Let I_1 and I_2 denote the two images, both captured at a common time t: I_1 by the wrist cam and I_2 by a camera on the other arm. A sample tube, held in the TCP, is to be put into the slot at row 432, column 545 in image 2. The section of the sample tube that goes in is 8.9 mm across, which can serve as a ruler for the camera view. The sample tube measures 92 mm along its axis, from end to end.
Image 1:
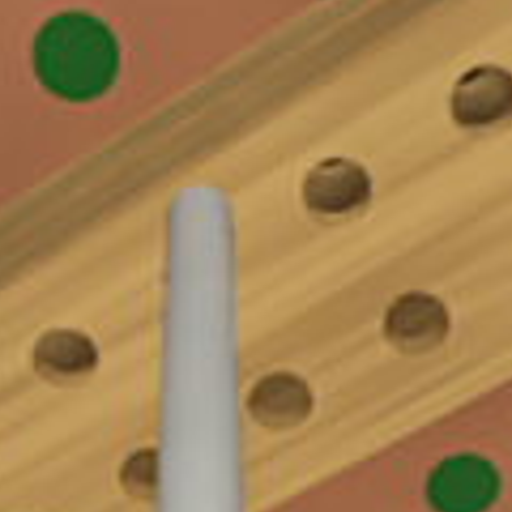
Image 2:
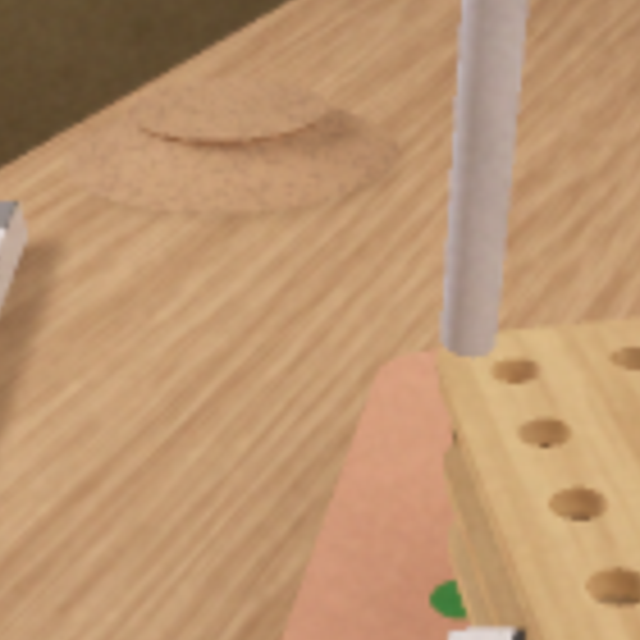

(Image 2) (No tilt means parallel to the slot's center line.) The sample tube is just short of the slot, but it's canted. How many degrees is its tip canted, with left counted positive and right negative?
+7°
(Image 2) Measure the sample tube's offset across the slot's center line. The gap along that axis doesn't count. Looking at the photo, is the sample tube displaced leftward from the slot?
Yes
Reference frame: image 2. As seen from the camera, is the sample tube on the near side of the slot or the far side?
near
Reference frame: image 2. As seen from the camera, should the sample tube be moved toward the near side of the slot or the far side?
far
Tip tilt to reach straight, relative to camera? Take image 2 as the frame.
3° toward the camera.
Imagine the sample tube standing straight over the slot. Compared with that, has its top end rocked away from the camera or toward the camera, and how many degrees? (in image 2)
Toward the camera, 3 degrees.
